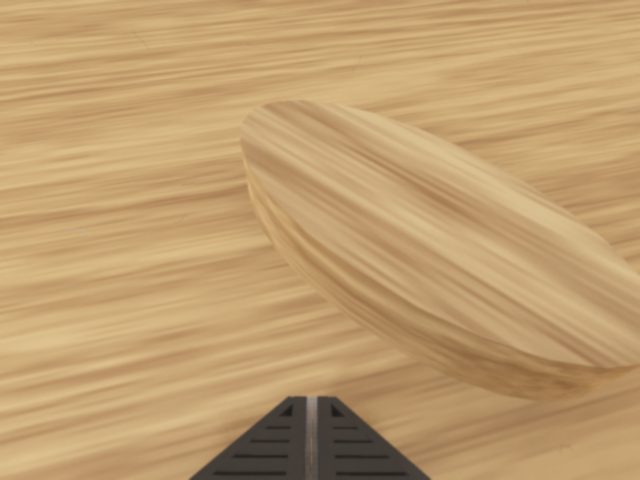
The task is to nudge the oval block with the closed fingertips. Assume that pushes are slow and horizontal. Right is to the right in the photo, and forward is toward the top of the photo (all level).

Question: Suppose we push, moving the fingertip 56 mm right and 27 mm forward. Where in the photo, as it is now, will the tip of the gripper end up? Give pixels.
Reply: [495, 316]

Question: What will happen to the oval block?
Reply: It slides, and turns counterclockwise by about 20° (seen from above).

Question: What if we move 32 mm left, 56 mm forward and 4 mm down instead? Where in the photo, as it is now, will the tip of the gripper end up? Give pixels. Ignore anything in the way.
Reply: [224, 243]

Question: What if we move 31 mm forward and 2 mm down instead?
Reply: [313, 306]

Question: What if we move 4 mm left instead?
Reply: [295, 406]
